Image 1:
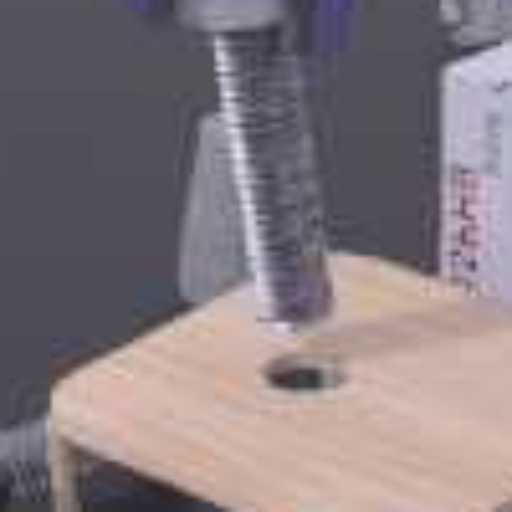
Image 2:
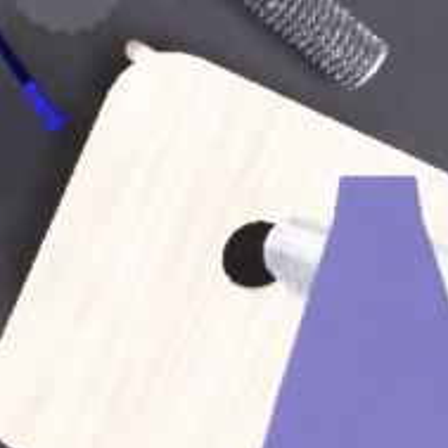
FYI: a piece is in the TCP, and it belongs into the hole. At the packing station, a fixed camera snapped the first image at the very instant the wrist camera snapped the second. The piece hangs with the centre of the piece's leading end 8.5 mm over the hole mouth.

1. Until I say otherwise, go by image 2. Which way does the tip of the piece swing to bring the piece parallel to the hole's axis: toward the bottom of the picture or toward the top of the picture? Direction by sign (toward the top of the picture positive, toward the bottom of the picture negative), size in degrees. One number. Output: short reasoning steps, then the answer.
Tip at (297, 250)
10 mm back along its center line: (308, 256)
If it were straight, that would be at (308, 262)
The difference has a component of 5.7 px toward the top of the picture
At about 4.46 px/mm, that's 5.7 / 4.46 = 1.3 mm
Its tail end leans asin(1.3 / 10) = 7° that way, so its tip points toward the bottom of the picture
Answer: +7
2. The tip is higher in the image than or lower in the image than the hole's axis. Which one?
higher
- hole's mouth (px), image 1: (306, 371)
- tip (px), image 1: (297, 315)
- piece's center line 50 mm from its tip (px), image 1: (259, 80)
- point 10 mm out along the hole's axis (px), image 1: (305, 326)
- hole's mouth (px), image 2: (259, 257)
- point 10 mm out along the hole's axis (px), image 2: (268, 269)
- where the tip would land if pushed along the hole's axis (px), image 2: (289, 240)
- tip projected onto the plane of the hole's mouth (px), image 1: (298, 353)
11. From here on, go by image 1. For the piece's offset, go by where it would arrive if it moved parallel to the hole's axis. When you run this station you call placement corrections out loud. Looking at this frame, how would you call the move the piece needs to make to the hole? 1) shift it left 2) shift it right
2
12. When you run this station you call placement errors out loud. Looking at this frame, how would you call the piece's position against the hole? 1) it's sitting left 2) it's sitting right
1
